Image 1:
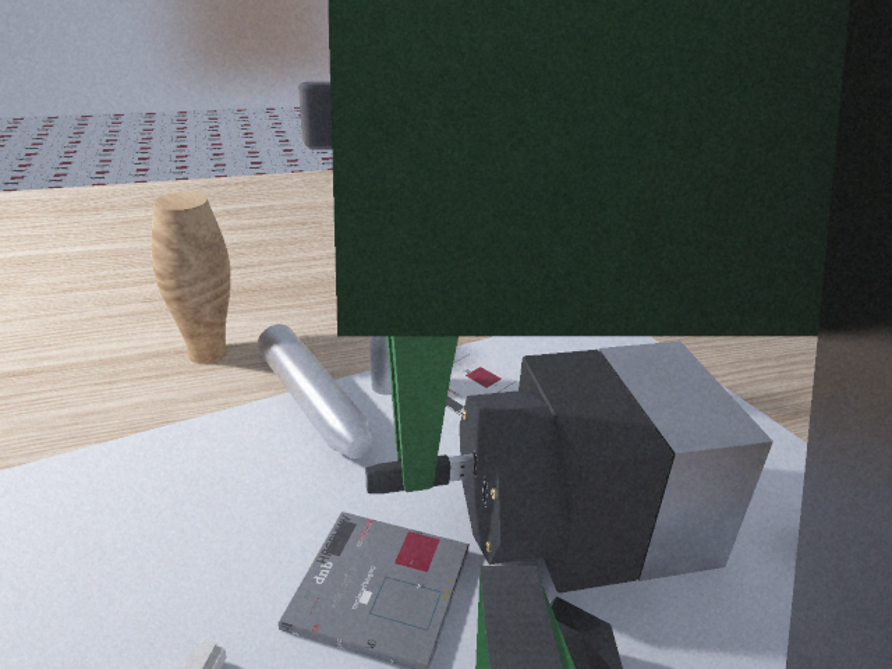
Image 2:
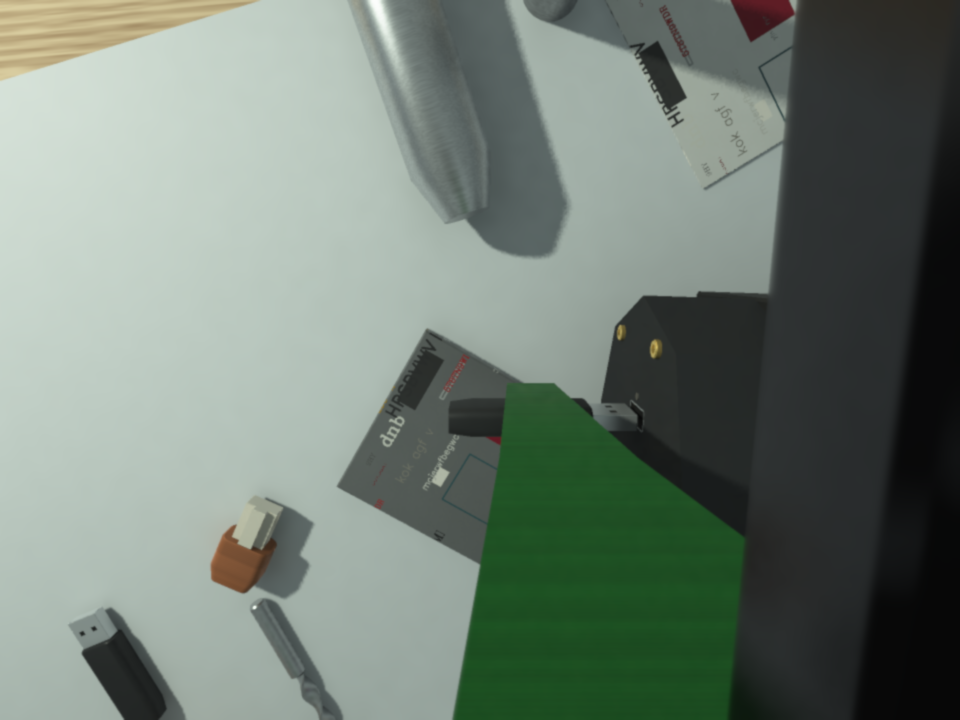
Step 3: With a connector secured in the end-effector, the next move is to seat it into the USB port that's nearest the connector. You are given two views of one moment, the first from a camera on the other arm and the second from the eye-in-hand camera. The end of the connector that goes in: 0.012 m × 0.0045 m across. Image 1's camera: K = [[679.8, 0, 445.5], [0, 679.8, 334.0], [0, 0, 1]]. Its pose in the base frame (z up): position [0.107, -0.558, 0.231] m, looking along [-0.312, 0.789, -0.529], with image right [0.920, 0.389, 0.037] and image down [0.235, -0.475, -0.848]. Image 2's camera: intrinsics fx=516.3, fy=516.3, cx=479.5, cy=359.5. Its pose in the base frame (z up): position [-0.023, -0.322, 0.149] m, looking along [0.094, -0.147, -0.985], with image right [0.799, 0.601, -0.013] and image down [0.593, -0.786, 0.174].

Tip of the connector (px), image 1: (472, 466)
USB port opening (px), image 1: (475, 463)
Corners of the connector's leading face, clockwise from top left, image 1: (472, 453), (475, 459), (473, 478), (470, 472)
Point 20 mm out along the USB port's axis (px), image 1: (433, 468)
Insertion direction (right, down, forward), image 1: [0.98, -0.08, 0.20]
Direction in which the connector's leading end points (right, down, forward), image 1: [0.97, -0.09, 0.23]
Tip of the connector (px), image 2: (631, 416)
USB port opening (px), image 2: (636, 415)
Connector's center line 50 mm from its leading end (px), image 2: (450, 416)
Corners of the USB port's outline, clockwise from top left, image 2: (630, 400), (644, 412), (642, 431), (629, 417)
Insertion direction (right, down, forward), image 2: [1.00, 0.04, -0.01]
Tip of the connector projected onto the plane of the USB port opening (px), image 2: (635, 417)
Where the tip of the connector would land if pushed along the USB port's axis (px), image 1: (475, 465)

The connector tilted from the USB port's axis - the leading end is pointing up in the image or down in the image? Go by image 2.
Up

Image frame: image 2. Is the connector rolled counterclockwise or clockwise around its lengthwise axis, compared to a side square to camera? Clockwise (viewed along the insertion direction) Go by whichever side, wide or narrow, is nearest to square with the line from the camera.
Clockwise
